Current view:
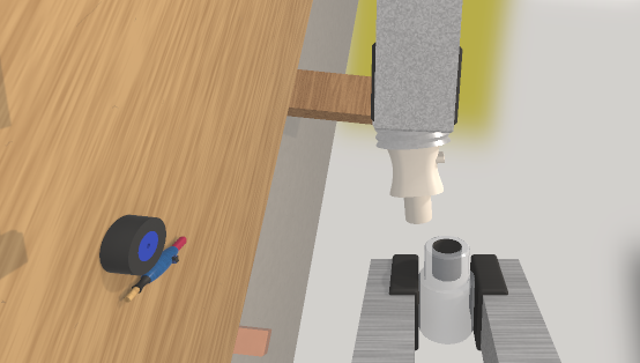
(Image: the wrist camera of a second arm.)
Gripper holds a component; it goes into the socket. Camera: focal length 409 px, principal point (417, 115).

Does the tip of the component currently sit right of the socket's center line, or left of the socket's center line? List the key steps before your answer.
Leading end at (418, 219), socket at (447, 246)
Gap along the axis ≈ 8.9 mm
Pushed straight in, it lands at (418, 250)
Its miss has a component of 28.1 px left
Scale that way ≈ 3.73 px/mm
Offset = 28.1 / 3.73 = 7.5 mm
Answer: left
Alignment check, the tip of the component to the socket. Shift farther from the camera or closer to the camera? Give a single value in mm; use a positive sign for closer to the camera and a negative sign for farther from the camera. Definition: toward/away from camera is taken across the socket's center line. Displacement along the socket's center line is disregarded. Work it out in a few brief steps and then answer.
Leading end at (418, 219), socket at (447, 246)
Gap along the axis ≈ 8.9 mm
Pushed straight in, it lands at (418, 250)
Its miss has a component of 5.3 px closer to the camera
Scale that way ≈ 1.9 px/mm
Offset = 5.3 / 1.9 = 2.8 mm
Answer: -2.8
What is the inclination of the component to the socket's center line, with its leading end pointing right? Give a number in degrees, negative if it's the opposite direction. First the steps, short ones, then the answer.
Leading end at (418, 219)
20 mm back along its center line: (413, 143)
If it were straight, that would be at (419, 145)
The difference has a component of 5.8 px left
At about 3.94 px/mm, that's 5.8 / 3.94 = 1.5 mm
Its back end leans asin(1.5 / 20) = 4° that way, so its leading end points right
Answer: 4
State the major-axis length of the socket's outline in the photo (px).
30
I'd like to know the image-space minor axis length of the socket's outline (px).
15
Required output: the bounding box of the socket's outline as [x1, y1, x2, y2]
[432, 238, 461, 253]
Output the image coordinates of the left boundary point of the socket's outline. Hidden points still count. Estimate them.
(432, 245)
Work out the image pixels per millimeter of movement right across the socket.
3.7
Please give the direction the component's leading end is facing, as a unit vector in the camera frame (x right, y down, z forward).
[0.07, 0.99, 0.11]
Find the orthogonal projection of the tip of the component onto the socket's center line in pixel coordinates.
(447, 215)
